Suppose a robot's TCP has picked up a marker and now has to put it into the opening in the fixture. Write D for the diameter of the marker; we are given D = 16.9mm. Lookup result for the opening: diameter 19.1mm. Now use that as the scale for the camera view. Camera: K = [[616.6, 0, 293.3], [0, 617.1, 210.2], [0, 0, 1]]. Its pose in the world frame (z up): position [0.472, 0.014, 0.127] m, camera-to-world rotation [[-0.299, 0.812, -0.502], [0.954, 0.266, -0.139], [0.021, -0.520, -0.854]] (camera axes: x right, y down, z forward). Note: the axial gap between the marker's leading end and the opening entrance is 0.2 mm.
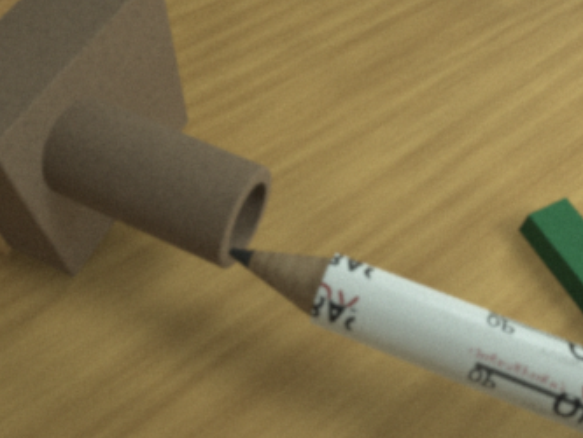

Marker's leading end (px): [229, 251]
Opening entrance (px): [248, 218]
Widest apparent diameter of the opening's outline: 79 px
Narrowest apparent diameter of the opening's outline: 21 px
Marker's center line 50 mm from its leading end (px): [435, 331]
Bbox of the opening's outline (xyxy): [228, 182, 265, 255]
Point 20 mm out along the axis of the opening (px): [323, 251]
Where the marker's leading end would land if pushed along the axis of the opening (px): [229, 251]
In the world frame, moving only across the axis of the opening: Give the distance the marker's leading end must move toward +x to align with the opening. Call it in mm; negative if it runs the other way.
-9.4
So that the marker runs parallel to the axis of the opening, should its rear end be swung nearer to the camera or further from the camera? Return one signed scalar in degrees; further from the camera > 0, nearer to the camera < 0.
-1.0
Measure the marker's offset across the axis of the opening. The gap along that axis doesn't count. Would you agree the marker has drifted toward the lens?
Yes
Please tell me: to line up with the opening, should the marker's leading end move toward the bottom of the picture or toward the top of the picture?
Up
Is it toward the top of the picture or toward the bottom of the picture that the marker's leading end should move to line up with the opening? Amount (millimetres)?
Up, 8.8 mm
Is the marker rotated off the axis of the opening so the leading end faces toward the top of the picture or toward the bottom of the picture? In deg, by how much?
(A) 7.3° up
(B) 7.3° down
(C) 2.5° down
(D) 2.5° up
C
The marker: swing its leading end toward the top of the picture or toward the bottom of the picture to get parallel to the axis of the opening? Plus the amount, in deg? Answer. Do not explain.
Up, 2.5°
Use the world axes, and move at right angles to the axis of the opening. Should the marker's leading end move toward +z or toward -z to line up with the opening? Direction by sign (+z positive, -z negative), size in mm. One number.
0.3
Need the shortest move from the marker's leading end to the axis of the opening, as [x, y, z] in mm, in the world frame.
[-9.4, 1.3, 0.3]
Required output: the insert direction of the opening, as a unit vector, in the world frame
[-0.14, -0.99, 0.00]
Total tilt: 2.7°
